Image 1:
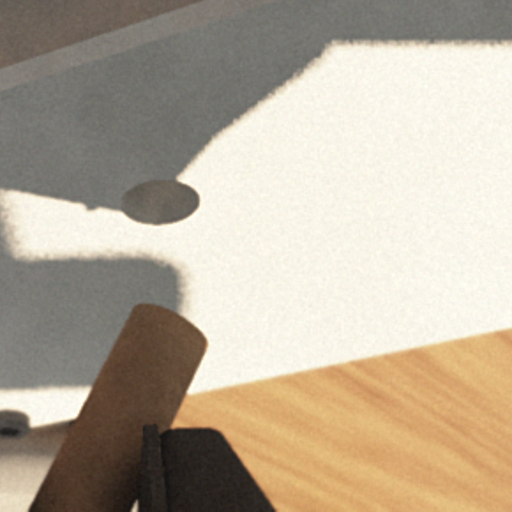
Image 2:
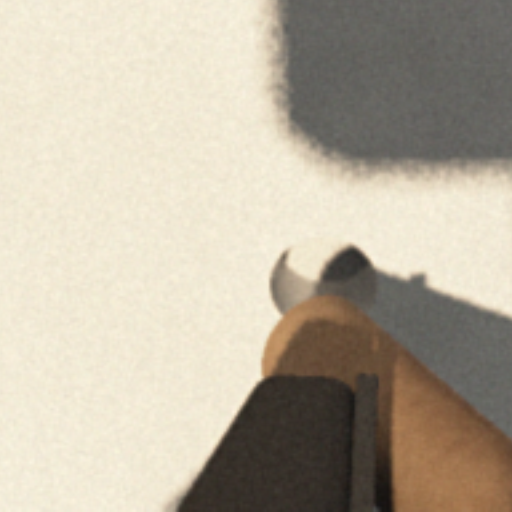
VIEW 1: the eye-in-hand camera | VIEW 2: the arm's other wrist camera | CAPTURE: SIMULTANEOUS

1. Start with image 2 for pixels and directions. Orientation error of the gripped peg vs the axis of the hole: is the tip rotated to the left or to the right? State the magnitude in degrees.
Left, 29 deg

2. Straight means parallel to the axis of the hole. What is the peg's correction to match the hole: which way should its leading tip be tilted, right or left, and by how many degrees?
Right, 29 degrees

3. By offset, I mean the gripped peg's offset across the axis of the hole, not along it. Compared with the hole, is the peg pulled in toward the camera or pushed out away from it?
Pulled in

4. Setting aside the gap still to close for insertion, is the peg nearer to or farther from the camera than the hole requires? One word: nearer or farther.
nearer

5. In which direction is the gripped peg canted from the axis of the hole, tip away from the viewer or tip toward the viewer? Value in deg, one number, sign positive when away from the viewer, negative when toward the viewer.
+7

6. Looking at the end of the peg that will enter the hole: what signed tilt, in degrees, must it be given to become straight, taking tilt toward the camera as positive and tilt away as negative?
7°
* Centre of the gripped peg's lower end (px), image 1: [170, 328]
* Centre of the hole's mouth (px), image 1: [160, 203]
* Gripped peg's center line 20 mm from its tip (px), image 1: [82, 504]
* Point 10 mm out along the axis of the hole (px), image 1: [167, 282]
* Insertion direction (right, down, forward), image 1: [0.00, -0.76, 0.65]
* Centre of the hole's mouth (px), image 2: [324, 285]
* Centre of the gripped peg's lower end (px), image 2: [315, 352]
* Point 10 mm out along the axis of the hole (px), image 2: [318, 355]
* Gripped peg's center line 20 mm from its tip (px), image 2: [458, 488]
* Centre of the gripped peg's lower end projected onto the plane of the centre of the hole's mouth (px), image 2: [323, 255]
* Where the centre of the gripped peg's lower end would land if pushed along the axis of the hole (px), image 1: [159, 217]
